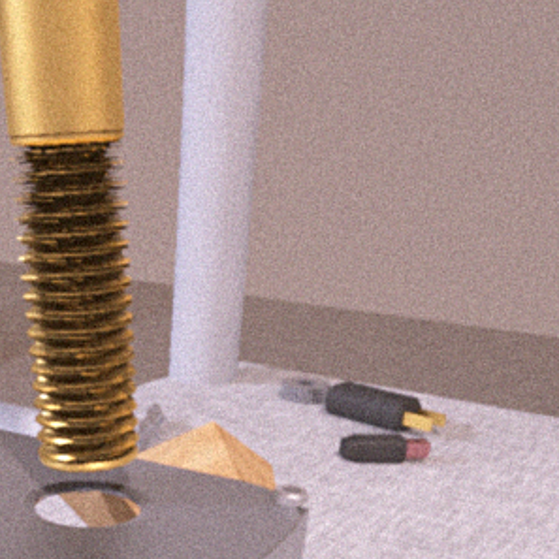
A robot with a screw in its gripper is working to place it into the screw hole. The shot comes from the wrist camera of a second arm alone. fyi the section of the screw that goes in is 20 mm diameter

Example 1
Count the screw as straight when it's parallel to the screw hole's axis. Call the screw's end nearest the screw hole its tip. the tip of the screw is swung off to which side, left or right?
right
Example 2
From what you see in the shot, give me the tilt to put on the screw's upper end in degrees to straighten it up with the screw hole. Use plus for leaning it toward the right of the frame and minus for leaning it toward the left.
5°
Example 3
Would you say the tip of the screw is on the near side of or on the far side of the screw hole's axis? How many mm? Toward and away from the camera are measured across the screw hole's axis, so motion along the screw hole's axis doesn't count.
far side, 8.4 mm
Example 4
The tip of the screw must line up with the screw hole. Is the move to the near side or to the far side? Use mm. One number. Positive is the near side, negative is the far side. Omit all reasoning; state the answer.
8.4
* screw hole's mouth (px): (88, 502)
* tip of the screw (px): (89, 456)
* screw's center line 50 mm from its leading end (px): (69, 175)
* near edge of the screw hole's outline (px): (87, 522)
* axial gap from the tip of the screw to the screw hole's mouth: 6.2 mm
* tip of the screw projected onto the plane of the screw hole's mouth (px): (88, 486)
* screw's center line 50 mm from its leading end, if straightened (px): (96, 175)
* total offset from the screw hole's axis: 8.4 mm
